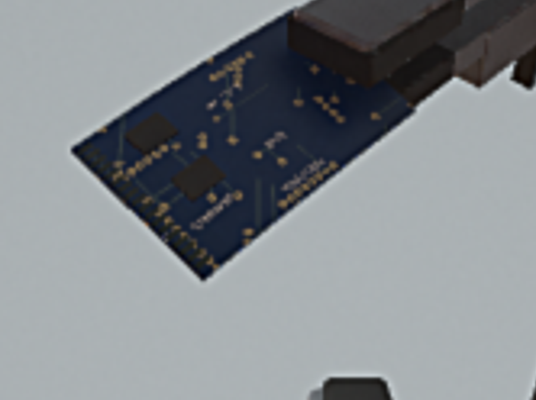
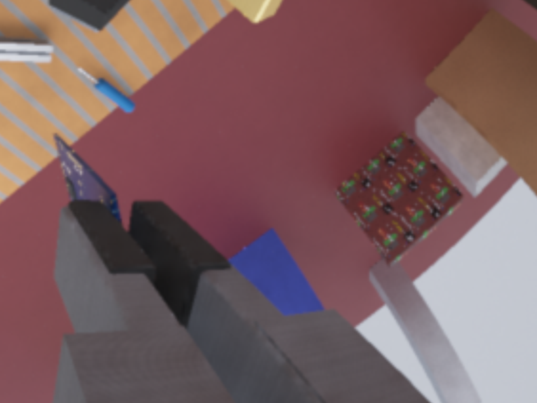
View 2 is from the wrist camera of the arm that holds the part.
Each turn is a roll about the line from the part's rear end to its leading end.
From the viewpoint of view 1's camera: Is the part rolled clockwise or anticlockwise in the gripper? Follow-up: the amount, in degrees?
18° clockwise
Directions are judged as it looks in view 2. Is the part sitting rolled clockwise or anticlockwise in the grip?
Anticlockwise
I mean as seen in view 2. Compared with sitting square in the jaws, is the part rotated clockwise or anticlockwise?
Anticlockwise
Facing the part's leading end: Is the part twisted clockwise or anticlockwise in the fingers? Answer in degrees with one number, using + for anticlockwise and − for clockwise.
-18
